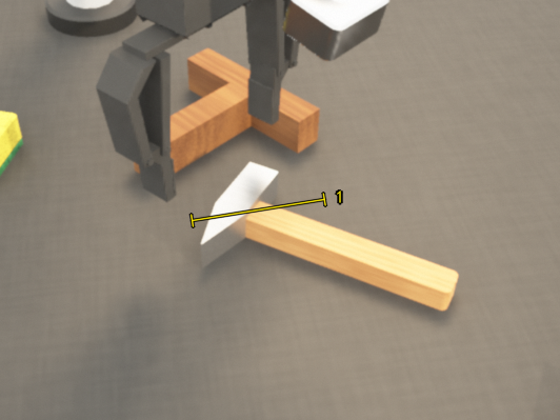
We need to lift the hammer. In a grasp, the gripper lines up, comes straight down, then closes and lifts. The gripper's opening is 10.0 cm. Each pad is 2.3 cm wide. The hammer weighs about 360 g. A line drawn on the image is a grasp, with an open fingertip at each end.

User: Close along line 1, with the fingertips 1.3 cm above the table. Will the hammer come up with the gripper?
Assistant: Yes.
